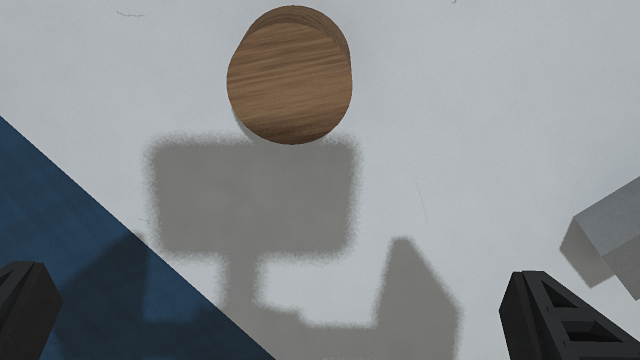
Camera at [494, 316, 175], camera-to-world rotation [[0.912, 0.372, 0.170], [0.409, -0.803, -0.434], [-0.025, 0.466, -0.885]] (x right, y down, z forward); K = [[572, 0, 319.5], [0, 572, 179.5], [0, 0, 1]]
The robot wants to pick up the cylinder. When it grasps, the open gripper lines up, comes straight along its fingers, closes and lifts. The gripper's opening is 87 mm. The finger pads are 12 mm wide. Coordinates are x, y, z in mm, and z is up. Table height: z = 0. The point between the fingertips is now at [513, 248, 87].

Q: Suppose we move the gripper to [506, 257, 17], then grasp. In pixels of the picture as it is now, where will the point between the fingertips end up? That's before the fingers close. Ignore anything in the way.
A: [287, 103]

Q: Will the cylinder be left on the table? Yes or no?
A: No

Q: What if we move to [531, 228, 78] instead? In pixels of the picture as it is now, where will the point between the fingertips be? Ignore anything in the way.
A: [322, 350]

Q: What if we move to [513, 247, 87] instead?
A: [277, 287]

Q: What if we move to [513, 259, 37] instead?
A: [311, 134]

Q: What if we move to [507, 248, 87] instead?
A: [249, 275]

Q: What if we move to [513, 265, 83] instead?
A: [314, 208]

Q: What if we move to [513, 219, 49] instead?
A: [250, 275]
